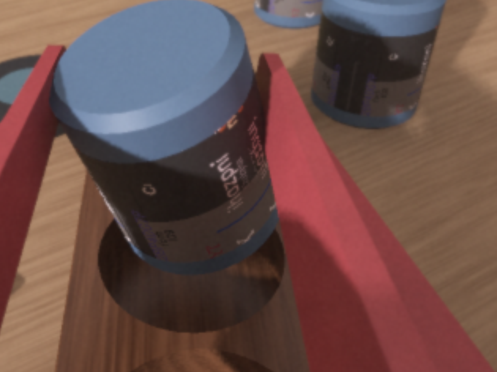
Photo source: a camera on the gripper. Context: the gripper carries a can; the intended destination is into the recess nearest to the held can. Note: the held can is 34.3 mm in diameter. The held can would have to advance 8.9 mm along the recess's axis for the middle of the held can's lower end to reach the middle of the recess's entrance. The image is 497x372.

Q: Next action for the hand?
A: Tilt the can's top 14.4° to the right and 7.0° away from the viewer, pivoting on its bottom. Move the can 0.3 cm to the left and 0.4 cm toward the viewer. Then push it straight in.
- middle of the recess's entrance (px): (190, 249)
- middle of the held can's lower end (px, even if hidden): (203, 208)
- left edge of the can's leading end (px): (136, 218)
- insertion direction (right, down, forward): [0.05, 0.82, 0.57]
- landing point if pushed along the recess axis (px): (203, 236)
